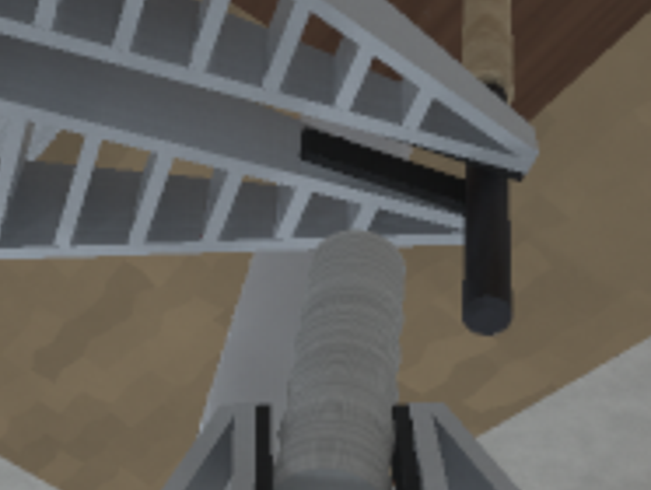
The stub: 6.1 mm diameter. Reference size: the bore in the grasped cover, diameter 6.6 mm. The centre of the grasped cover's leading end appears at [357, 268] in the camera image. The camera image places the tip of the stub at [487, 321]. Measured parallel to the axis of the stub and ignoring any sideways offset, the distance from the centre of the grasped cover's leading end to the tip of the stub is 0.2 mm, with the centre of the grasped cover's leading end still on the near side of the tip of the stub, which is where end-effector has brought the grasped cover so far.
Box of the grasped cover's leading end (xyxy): [309, 228, 405, 306]
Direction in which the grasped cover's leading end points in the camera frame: [0.13, -0.63, 0.77]
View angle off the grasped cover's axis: 35 degrees
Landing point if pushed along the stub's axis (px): [357, 267]
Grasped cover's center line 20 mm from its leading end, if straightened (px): [342, 376]

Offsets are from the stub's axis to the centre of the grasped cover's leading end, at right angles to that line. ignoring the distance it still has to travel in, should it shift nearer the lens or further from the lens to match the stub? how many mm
further from the lens, 7.0 mm

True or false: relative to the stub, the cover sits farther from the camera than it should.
False
